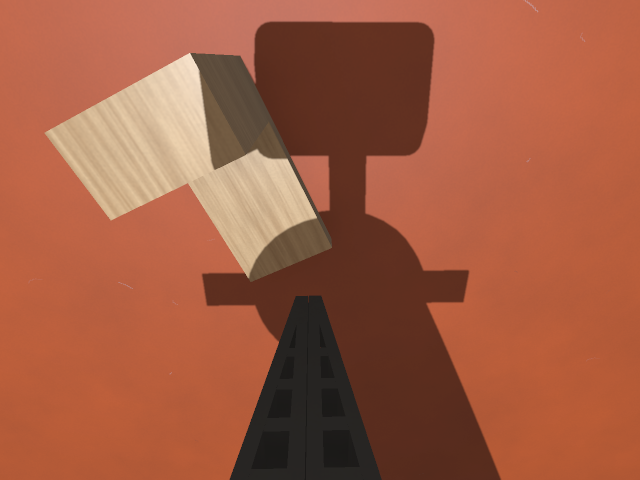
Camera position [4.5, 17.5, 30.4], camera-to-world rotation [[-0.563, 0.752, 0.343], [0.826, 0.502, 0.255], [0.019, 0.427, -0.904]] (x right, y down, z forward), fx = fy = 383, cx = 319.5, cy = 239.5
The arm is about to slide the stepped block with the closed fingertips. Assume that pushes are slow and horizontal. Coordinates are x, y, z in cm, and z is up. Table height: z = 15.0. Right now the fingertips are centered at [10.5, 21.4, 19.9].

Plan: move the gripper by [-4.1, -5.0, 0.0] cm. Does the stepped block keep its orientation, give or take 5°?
No.

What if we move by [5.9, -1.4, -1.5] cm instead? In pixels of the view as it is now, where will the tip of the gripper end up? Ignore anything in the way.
[199, 365]

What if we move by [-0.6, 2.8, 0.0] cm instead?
[386, 327]

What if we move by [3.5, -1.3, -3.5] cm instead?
[239, 298]

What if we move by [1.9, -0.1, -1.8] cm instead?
[279, 308]

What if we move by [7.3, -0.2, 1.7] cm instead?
[188, 472]

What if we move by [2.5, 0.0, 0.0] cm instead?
[269, 352]

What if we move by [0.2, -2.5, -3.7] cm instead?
[253, 225]
